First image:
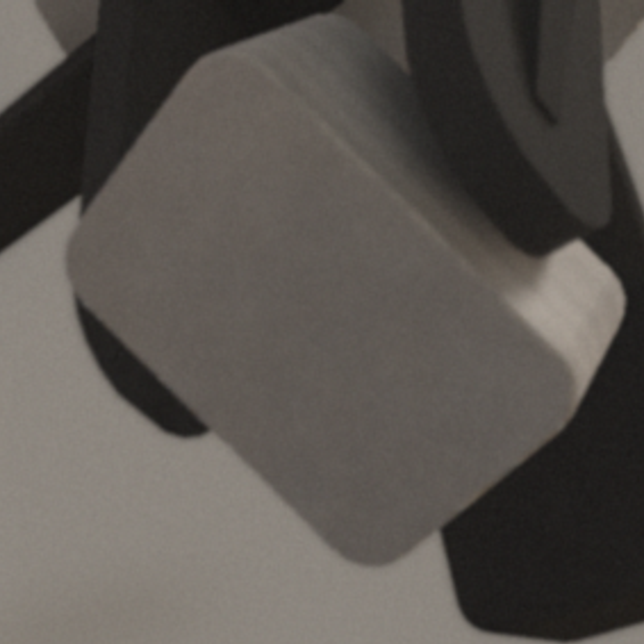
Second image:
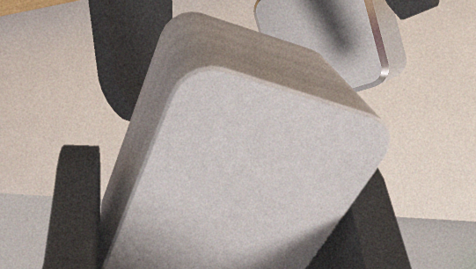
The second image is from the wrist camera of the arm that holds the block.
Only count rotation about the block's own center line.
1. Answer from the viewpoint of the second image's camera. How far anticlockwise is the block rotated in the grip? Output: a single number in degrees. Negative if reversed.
-16
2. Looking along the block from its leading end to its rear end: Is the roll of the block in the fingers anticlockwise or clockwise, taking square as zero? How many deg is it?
anticlockwise, 16°
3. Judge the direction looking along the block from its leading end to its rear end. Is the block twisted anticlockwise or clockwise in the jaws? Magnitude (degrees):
anticlockwise, 16°
